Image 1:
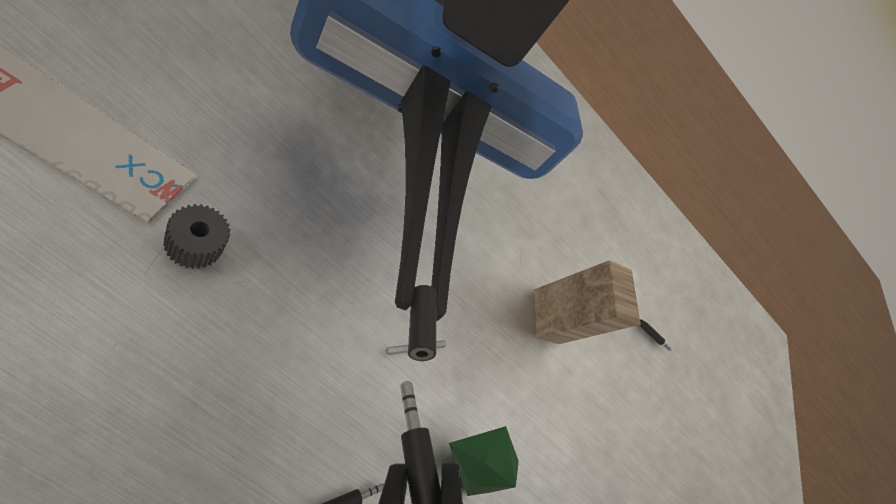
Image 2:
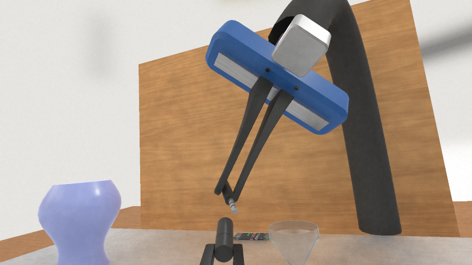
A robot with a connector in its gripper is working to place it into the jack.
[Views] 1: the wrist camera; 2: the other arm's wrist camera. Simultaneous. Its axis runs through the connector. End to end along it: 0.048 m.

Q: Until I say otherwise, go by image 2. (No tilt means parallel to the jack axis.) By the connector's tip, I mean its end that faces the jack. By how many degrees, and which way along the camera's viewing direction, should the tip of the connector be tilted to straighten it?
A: 4° toward the camera
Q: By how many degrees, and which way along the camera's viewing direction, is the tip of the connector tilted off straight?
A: 4° away from the camera
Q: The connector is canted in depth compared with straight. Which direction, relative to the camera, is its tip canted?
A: Away from the camera
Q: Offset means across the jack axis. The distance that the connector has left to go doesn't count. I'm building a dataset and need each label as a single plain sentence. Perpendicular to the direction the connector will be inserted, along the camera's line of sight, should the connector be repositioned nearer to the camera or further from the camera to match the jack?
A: It should be repositioned further from the camera.
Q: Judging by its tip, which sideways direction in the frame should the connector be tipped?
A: Left
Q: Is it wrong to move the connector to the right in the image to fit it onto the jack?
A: Yes
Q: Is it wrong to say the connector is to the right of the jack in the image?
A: No
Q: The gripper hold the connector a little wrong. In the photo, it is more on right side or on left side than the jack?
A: Right side
